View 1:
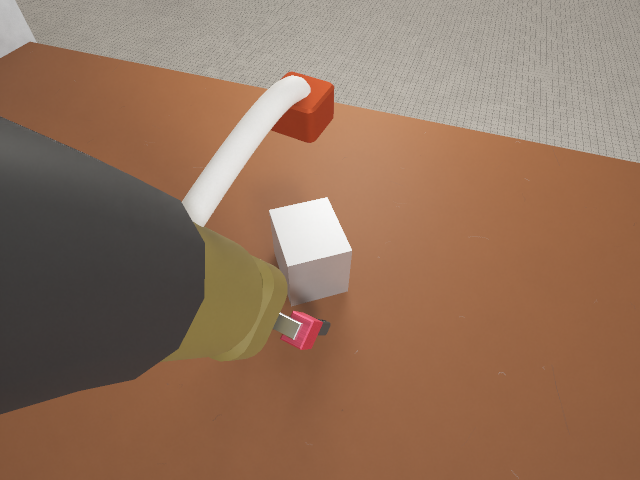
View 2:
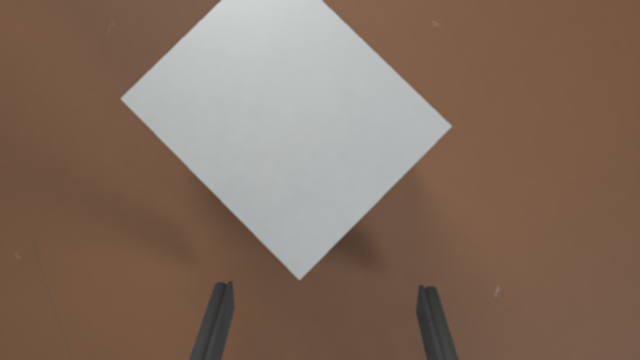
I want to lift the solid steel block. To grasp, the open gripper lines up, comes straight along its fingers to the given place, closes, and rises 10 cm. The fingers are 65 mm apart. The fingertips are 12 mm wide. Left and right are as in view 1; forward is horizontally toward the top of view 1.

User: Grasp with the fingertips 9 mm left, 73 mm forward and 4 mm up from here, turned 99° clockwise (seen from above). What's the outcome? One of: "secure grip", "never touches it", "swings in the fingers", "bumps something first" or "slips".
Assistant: slips
